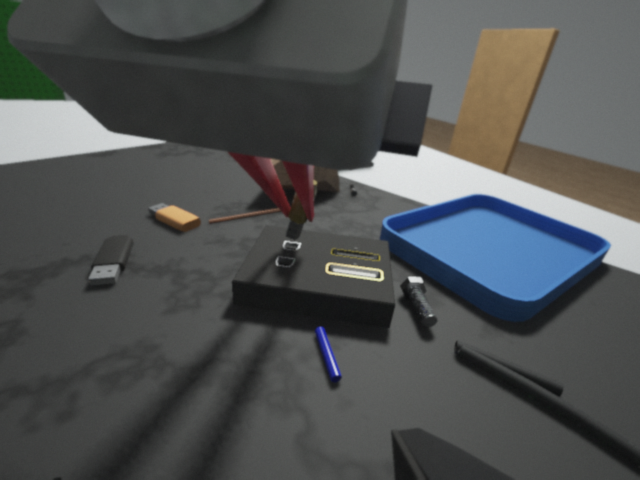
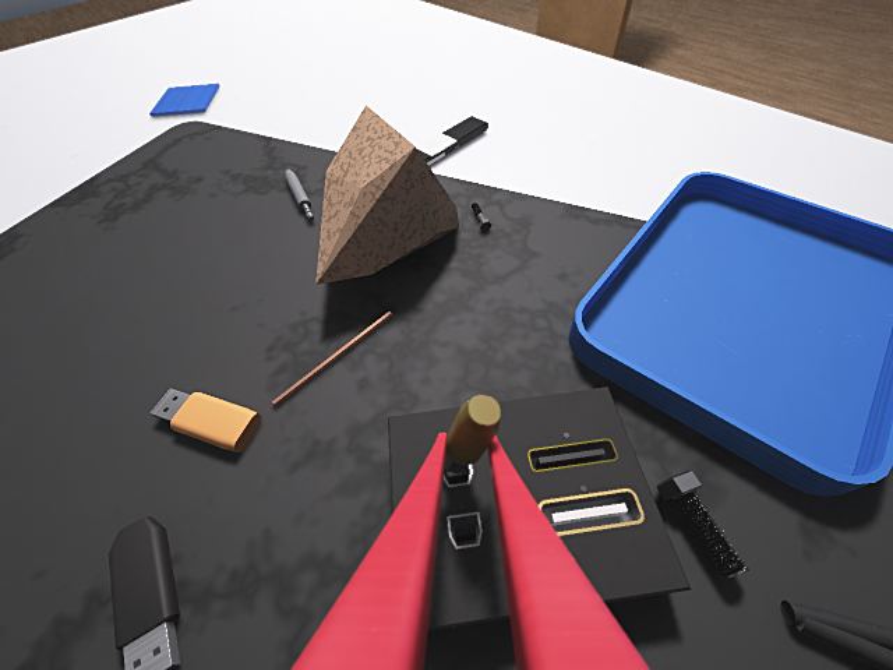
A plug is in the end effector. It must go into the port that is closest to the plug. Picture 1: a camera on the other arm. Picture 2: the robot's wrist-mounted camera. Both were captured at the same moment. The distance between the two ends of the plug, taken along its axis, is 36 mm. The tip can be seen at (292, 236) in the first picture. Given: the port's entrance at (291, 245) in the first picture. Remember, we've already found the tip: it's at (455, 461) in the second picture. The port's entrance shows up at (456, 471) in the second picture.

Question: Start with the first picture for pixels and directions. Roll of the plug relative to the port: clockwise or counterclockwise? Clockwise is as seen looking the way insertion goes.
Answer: Clockwise
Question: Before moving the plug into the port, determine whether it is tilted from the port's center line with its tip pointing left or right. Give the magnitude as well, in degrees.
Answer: Left, 13 degrees
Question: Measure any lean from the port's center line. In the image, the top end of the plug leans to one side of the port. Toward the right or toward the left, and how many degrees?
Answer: Toward the right, 13°
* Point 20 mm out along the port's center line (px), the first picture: (292, 215)
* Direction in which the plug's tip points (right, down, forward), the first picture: [-0.31, 0.82, 0.49]
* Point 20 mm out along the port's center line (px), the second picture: (455, 449)
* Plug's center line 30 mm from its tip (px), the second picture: (478, 420)
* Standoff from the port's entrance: 6 mm
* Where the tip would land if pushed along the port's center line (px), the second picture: (456, 468)
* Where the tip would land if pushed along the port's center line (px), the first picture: (291, 244)
